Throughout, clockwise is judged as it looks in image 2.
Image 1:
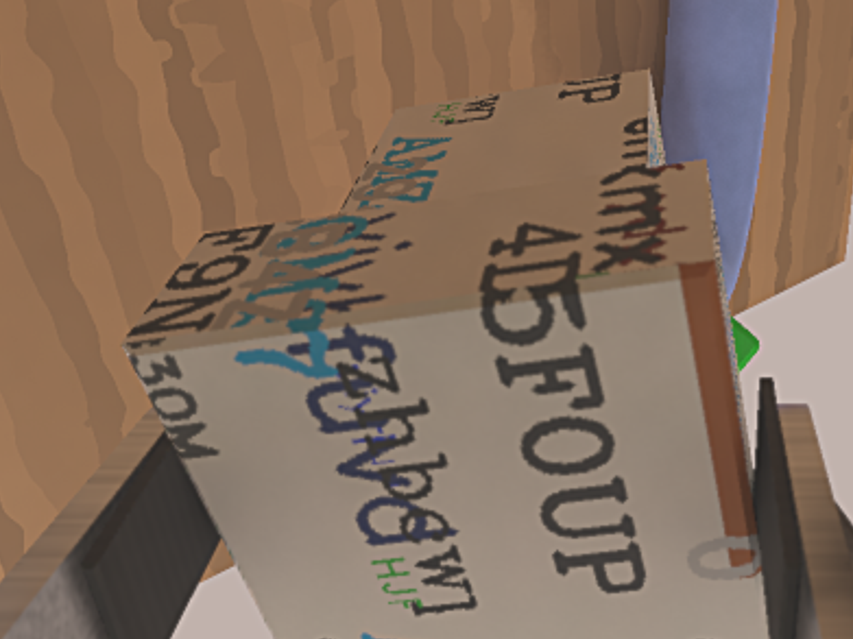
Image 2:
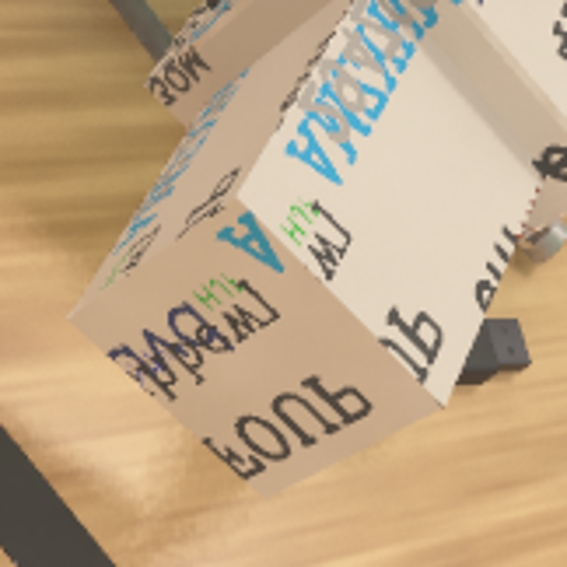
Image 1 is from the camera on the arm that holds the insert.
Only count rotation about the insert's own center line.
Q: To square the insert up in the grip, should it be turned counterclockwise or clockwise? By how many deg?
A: counterclockwise, 9.2°
